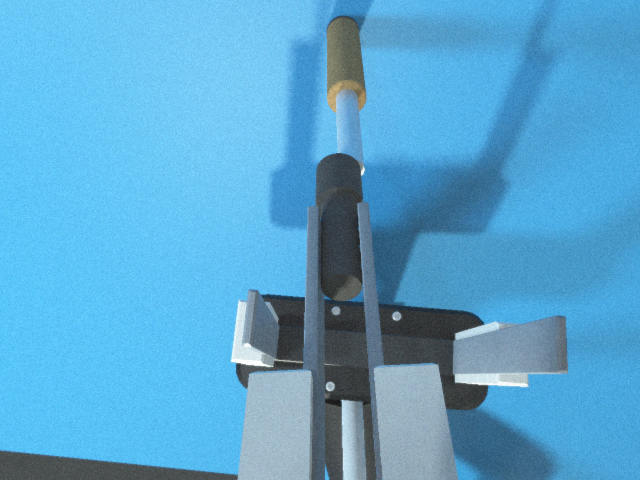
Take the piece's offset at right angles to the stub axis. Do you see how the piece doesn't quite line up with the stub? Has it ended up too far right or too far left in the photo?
It's ended up too far left.

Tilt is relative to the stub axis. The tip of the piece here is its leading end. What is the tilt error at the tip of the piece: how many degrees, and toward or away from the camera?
2° away from the camera

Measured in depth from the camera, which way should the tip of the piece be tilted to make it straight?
Toward the camera
